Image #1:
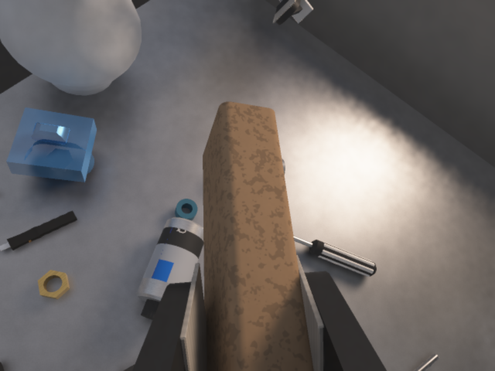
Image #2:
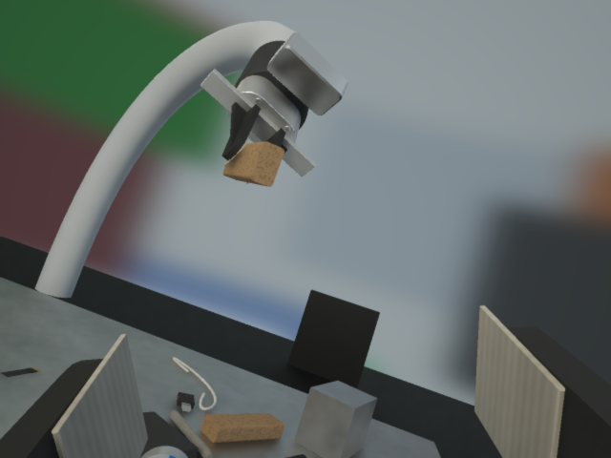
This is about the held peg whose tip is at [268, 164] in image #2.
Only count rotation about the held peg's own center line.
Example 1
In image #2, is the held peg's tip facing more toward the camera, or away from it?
Toward

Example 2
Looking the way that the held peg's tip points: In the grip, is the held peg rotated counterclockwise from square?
No
